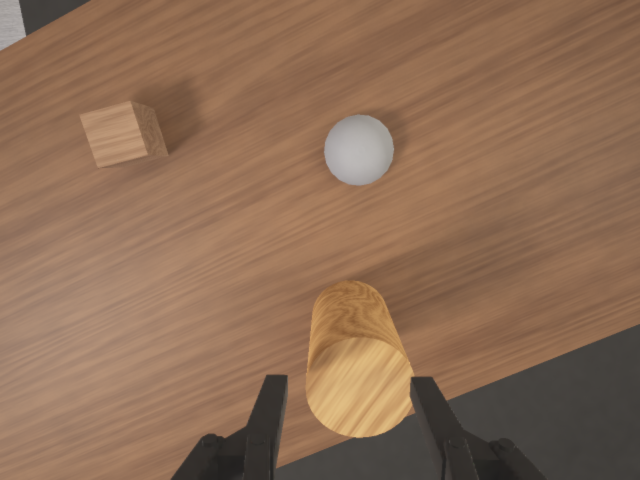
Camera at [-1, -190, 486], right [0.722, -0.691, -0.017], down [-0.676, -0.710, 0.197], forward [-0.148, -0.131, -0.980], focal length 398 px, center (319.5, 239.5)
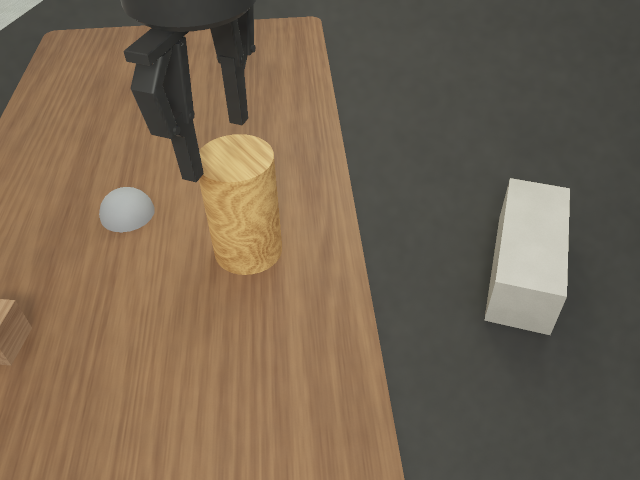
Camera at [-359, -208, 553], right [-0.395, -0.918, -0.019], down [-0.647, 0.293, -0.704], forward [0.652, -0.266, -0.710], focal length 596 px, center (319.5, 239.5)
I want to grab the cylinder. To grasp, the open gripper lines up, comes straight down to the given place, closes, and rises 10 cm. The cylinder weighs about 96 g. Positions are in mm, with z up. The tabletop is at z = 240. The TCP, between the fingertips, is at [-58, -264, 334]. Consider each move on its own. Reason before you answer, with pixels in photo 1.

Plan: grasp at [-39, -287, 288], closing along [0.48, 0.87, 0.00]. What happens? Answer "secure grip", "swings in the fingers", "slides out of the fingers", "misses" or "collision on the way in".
Open fingertips: [388, 301] and [409, 387]
Their height above the table: 48 mm
Way in: clear.
The fingers overlap it by 36 mm from their tips.
They meet a corner or a slope.
That's too steep for friction to hold.
Answer: slides out of the fingers

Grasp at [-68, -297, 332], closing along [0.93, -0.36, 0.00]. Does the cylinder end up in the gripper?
Open fingertips: [329, 465] and [438, 427]
Their height above the table: 92 mm
Way in: clear.
Between the pads: nothing. They close 8 mm short of it.
Answer: No
